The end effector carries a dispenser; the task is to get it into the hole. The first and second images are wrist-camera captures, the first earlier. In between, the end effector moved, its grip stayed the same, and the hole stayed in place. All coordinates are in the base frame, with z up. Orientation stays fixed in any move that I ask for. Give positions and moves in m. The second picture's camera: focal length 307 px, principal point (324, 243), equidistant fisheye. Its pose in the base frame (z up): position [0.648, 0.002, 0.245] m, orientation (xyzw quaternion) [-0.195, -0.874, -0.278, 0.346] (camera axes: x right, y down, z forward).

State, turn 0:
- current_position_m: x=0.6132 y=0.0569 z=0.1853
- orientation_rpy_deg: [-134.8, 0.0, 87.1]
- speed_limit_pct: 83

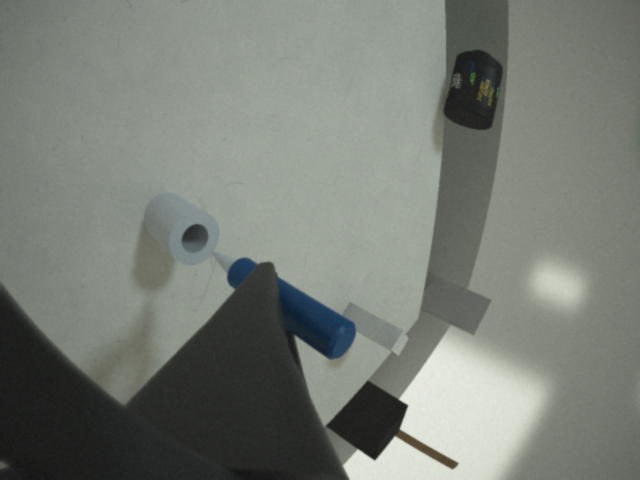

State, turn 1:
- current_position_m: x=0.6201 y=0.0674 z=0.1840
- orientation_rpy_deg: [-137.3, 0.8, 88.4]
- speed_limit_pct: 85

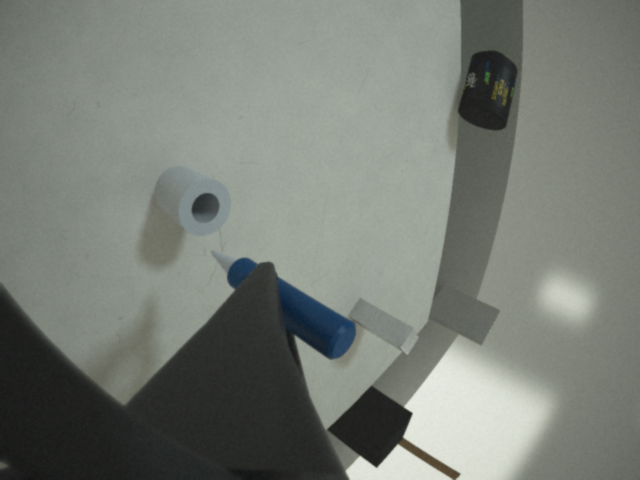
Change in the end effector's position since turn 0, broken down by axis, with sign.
x=0.0069 y=0.0105 z=-0.0013
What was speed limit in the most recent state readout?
85%
